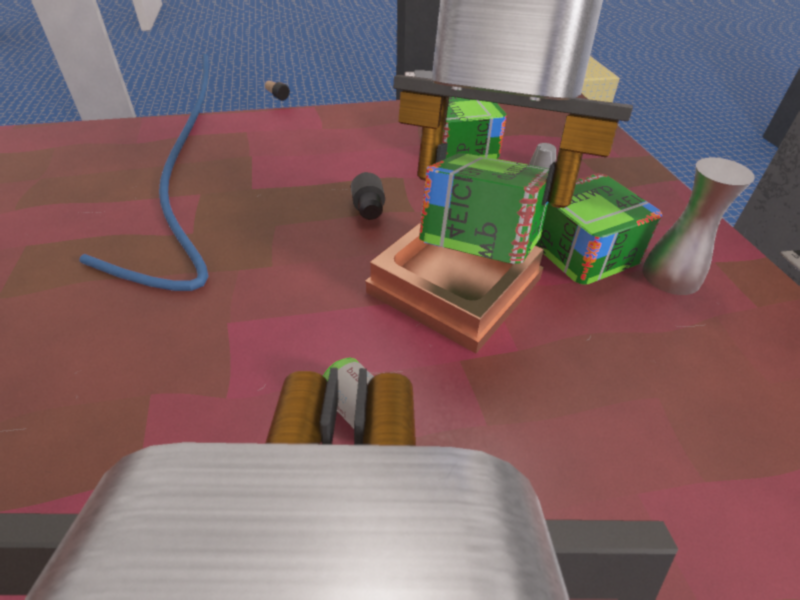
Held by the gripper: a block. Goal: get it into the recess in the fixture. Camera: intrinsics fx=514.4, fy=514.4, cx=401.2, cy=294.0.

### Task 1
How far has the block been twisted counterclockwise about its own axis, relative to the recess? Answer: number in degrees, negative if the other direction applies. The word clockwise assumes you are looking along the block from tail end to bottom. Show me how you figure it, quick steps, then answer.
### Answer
Across its bottom, its midline runs from (435, 227) to (530, 249)
Matched to the recess, that would run from (439, 224) to (527, 252)
So it's rolled about 12° counterclockwise
Answer: 12

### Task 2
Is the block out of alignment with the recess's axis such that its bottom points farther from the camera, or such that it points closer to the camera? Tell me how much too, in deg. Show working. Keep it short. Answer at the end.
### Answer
If it were straight, the block would be seen about 54° from end-on
It's seen about 71° from end-on
Its tail end leans 71 - 54 = 17° farther from the camera, so its bottom points closer to the camera
Answer: 17 deg closer

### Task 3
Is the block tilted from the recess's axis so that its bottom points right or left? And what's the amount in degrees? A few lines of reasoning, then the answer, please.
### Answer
Bottom at (481, 238)
30 mm back along its center line: (491, 180)
If it were straight, that would be at (489, 187)
The difference has a component of 1.2 px right
At about 2.08 px/mm, that's 1.2 / 2.08 = 0.6 mm
Its tail end leans asin(0.6 / 30) = 1° that way, so its bottom points left
Answer: 1 deg left

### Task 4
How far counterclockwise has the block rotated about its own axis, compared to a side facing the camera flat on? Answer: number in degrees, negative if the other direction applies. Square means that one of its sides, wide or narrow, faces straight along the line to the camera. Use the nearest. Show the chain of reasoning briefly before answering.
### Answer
Across its bottom, its midline runs from (435, 227) to (530, 249)
Square to the camera, that would run from (432, 230) to (531, 245)
So it's rolled about 13° clockwise
Answer: -13

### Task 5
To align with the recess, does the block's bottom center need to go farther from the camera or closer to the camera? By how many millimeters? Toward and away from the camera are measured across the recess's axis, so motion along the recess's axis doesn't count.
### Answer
6.2 mm farther

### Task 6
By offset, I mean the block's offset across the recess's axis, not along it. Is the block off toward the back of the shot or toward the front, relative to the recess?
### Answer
Toward the front

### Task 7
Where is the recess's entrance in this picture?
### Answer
(458, 255)

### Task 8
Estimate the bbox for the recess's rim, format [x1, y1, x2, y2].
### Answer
[388, 214, 527, 304]

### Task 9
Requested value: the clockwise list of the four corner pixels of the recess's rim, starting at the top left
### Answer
(388, 260), (444, 214), (527, 250), (475, 304)

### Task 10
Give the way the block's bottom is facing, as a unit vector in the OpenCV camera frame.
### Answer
[-0.09, 0.89, 0.44]

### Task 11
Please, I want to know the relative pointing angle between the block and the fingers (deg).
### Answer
0

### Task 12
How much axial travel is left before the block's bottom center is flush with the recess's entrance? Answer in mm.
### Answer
18.2 mm

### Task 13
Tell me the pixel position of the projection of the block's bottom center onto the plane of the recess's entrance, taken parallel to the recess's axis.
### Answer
(477, 264)
